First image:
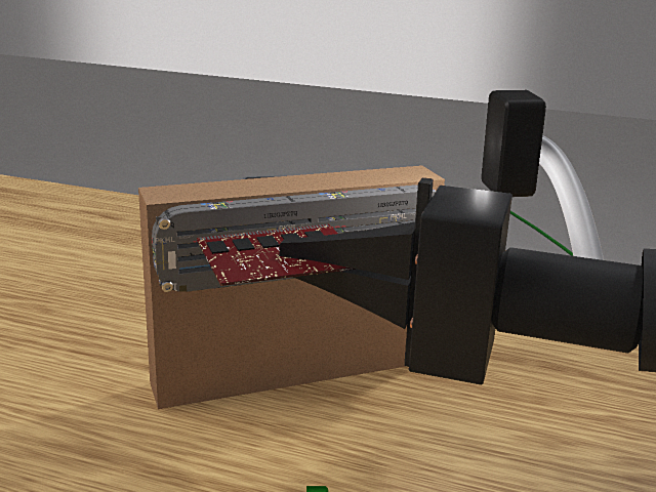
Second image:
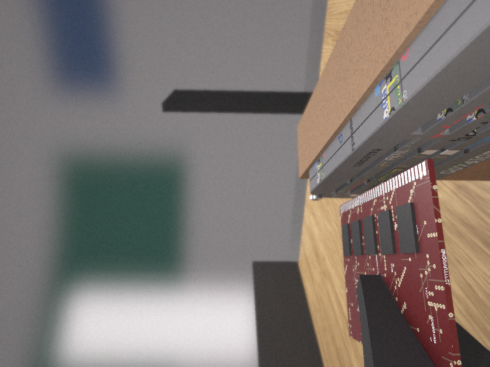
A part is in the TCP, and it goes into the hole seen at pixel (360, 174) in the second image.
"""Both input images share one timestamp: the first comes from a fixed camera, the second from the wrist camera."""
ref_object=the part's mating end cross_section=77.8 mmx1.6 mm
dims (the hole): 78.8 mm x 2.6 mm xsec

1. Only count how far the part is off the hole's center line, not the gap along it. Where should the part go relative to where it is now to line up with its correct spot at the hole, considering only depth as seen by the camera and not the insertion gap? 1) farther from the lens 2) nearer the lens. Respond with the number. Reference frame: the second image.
1
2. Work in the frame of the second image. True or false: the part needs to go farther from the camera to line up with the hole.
True
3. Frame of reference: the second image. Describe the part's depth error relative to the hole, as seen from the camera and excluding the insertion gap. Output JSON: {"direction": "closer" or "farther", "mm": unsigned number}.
{"direction": "closer", "mm": 7.9}
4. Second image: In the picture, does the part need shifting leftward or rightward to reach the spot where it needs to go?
It needs shifting leftward.
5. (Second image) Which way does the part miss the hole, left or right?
right
